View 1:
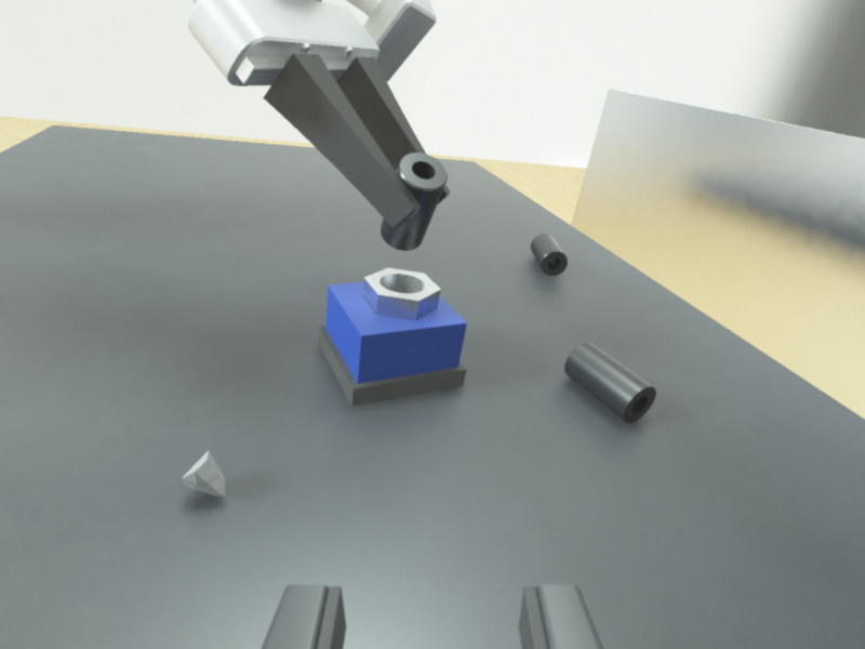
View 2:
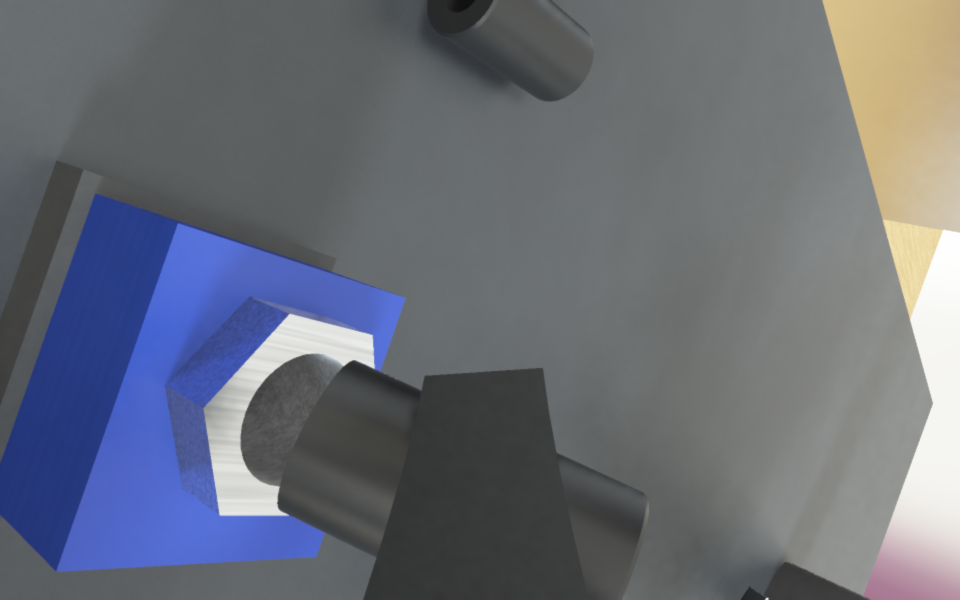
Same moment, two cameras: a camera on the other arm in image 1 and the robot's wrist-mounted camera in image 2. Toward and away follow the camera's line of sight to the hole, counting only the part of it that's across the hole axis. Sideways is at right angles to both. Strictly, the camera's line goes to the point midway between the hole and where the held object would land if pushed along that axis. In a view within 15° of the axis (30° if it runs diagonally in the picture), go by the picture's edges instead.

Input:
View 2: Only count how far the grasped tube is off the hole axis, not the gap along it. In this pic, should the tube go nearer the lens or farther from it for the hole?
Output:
Farther
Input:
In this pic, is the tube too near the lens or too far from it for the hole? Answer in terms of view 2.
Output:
Too near
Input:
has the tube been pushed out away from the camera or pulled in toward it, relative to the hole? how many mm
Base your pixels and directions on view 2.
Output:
pulled in toward the camera, 17 mm
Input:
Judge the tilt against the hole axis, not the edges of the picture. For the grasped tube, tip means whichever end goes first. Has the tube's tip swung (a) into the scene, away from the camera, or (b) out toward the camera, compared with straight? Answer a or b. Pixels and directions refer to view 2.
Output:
b
